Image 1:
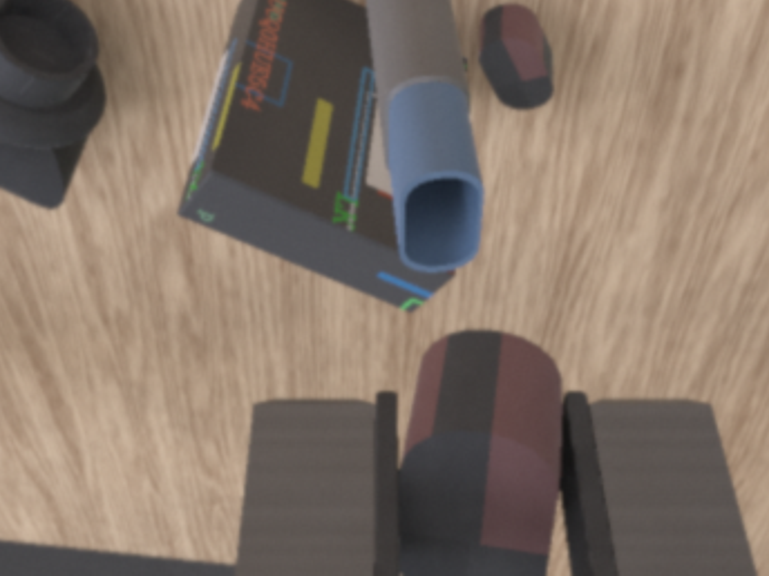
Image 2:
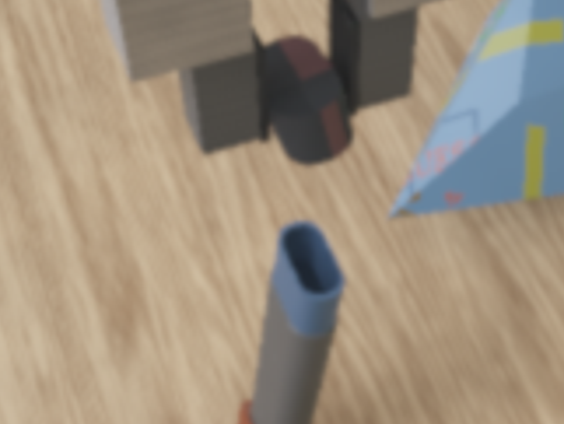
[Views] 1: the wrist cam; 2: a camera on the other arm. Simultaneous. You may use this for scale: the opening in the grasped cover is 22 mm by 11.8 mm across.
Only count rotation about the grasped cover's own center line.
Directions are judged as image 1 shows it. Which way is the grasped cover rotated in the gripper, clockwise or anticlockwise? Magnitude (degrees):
1° clockwise
